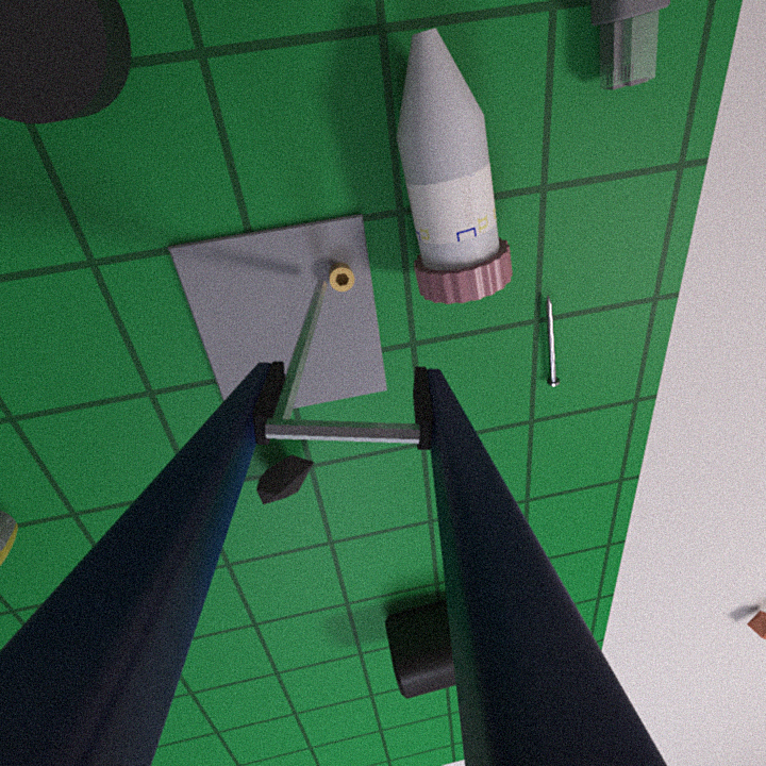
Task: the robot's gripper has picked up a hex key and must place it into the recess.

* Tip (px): (321, 284)
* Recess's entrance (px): (342, 279)
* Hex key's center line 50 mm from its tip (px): (295, 369)
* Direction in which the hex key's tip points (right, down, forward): [0.00, -0.53, 0.85]
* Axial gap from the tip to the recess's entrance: 1.7 mm
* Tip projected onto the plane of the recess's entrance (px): (321, 282)

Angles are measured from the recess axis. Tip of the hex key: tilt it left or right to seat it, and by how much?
Left by 10°

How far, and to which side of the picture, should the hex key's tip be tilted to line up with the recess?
10° to the left

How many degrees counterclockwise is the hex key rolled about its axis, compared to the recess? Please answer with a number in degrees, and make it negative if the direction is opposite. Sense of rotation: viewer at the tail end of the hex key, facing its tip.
-9

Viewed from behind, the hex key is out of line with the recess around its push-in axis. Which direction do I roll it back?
Counterclockwise
